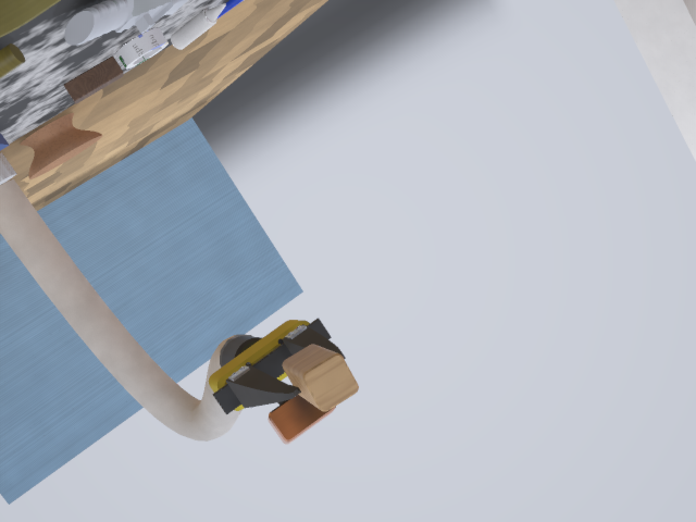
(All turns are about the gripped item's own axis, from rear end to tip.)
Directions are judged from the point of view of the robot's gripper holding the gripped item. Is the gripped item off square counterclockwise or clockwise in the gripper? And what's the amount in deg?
Counterclockwise, 4 deg
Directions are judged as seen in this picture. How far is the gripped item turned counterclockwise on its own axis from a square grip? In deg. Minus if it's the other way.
-4
